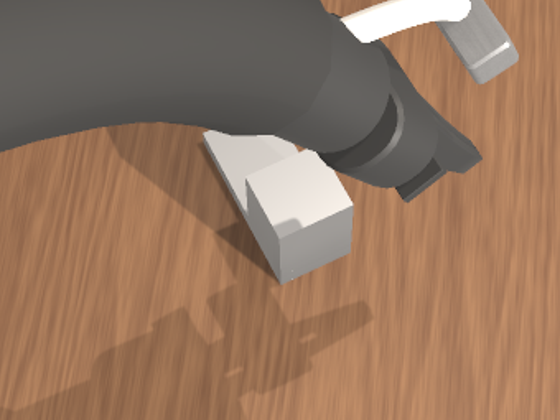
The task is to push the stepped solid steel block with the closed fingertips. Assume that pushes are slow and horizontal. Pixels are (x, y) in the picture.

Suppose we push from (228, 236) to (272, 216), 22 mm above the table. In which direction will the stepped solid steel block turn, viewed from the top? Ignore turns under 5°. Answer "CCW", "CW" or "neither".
neither
